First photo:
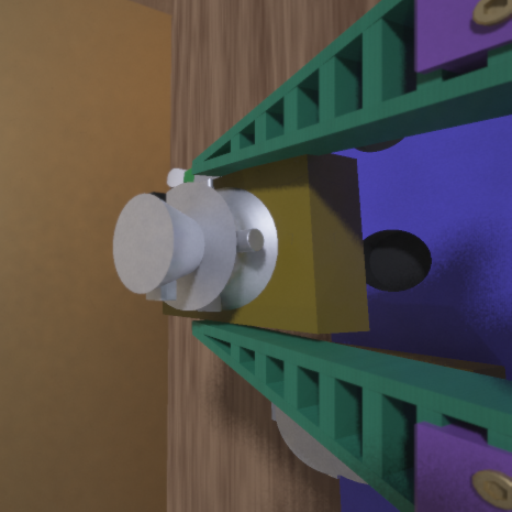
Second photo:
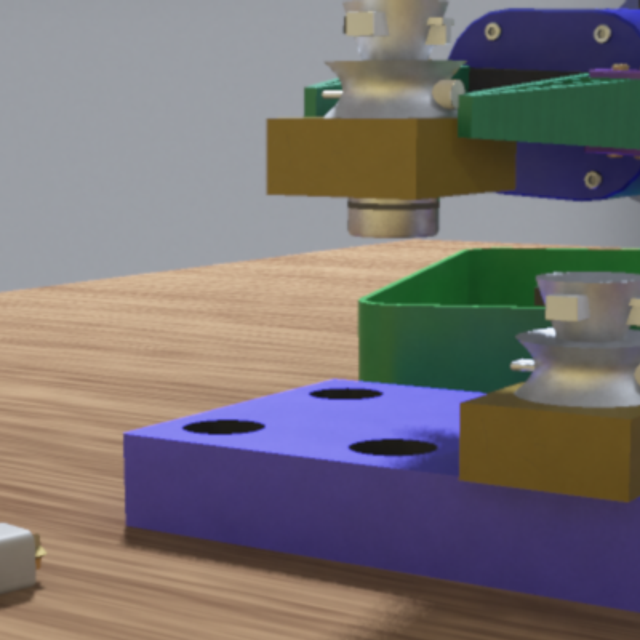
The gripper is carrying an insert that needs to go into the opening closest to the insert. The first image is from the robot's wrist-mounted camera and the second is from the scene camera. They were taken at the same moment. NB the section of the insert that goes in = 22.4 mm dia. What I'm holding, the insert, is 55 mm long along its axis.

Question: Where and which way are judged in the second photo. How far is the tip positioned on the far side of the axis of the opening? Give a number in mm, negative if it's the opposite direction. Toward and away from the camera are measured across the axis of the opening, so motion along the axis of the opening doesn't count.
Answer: 0
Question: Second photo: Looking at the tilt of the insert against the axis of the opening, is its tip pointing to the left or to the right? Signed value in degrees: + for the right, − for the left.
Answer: -1
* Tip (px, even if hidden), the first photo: [289, 252]
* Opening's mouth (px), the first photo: [389, 260]
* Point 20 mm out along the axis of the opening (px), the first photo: [355, 257]
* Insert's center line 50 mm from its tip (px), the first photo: [156, 244]
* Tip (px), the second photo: [393, 234]
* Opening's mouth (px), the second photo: [392, 447]
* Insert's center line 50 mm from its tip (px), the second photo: [395, 25]
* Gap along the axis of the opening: 53 mm
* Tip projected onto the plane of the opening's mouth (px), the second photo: [393, 447]
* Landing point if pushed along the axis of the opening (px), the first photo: [389, 260]
